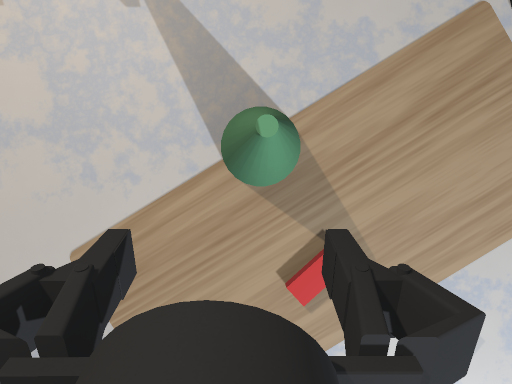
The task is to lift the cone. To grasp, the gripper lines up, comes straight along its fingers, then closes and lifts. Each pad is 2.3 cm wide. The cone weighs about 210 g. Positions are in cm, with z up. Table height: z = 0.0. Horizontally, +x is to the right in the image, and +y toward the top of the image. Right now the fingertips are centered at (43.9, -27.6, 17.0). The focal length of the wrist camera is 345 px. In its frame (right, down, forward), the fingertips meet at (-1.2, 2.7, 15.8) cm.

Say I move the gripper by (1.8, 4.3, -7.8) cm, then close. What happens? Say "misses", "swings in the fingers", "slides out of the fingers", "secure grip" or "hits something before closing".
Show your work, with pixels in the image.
Open fingertips: (198, 165) and (326, 165)
Their height above the table: 9.2 cm
Way in: clear.
The fingers overlap it by 0.7 cm from their tips.
They meet a corner or a slope.
That's too steep for friction to hold.
Answer: slides out of the fingers

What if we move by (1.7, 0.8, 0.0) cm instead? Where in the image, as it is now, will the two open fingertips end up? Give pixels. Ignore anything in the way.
(170, 234) and (359, 234)

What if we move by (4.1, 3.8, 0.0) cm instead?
(223, 168) and (413, 168)
